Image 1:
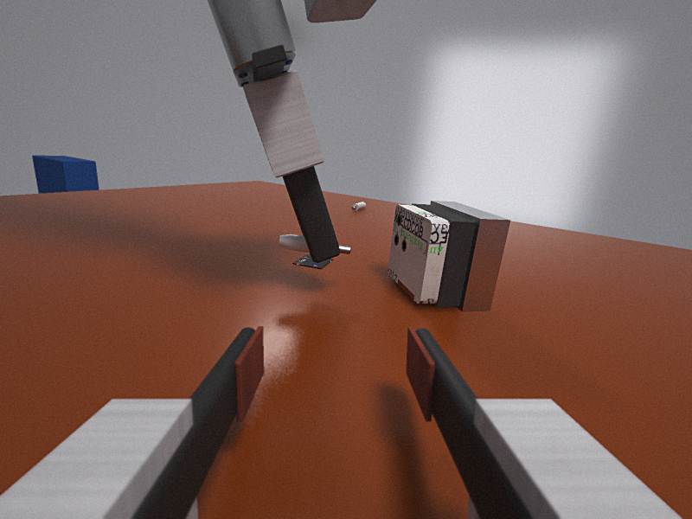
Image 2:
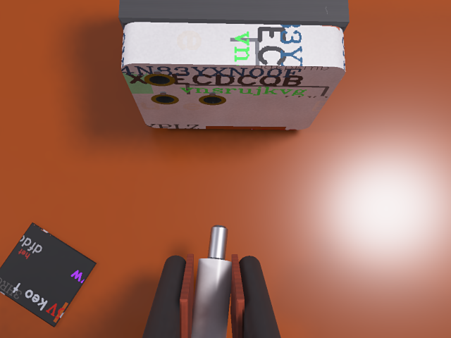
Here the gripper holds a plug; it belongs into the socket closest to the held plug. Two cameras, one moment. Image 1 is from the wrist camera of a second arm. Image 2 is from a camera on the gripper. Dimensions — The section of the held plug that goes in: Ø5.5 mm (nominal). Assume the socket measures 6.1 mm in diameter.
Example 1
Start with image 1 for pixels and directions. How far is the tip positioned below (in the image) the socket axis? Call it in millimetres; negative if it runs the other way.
4.3
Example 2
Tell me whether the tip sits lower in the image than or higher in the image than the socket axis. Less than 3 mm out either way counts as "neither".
Lower
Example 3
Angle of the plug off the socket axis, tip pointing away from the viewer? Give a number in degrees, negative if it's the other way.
-4
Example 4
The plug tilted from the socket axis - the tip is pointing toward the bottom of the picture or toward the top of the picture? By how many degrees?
Down, 7°
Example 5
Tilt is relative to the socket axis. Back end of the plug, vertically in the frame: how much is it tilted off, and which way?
7°, up
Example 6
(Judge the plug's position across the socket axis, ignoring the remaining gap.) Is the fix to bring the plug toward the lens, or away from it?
Away from the lens, 1.6 mm.
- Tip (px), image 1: (350, 250)
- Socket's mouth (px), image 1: (404, 245)
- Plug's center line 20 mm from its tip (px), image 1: (322, 246)
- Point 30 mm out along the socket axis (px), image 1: (364, 244)
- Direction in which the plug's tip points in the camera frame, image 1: [0.98, 0.13, 0.18]
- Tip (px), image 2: (219, 226)
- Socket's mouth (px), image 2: (212, 100)
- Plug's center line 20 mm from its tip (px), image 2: (212, 291)
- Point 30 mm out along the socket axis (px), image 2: (211, 190)
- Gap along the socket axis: 41.0 mm
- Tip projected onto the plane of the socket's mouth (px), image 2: (220, 104)
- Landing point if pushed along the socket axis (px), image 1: (404, 251)
